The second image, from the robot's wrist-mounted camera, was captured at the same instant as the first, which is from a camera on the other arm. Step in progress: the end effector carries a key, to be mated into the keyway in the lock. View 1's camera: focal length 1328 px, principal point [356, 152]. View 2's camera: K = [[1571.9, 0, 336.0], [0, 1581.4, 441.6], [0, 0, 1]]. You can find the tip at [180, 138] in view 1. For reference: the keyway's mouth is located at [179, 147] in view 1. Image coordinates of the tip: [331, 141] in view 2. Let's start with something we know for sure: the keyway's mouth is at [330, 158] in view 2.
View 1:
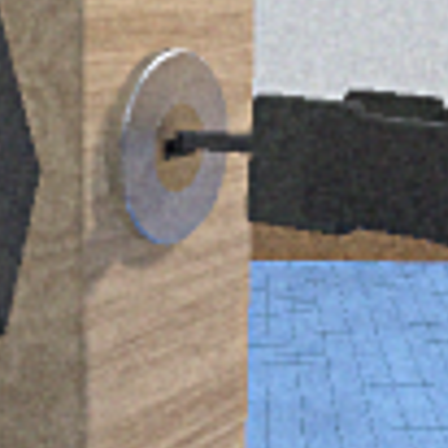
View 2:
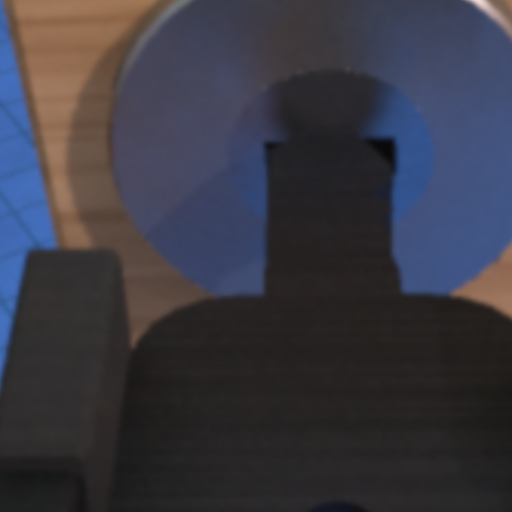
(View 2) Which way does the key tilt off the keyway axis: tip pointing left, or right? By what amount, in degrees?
0°
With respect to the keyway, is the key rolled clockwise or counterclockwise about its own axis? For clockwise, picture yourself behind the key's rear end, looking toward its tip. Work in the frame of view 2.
Clockwise
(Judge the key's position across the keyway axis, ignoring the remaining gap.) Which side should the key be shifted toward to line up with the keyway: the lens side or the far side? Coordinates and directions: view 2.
the far side
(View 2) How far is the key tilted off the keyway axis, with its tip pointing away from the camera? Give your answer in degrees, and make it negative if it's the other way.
1
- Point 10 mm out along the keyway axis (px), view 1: [232, 153]
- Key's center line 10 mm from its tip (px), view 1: [233, 141]
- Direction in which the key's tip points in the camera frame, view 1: [-0.90, -0.06, 0.42]
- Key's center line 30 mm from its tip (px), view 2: [336, 439]
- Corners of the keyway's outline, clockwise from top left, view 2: [263, 142], [396, 136], [396, 174], [267, 180]
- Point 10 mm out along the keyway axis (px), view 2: [331, 247]
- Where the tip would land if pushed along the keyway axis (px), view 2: [331, 140]
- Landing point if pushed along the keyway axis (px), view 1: [179, 138]
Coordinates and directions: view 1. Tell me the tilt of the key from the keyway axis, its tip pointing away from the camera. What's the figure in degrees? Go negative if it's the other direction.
0
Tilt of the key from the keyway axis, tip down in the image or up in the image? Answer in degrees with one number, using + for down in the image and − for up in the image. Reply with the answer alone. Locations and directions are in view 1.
1
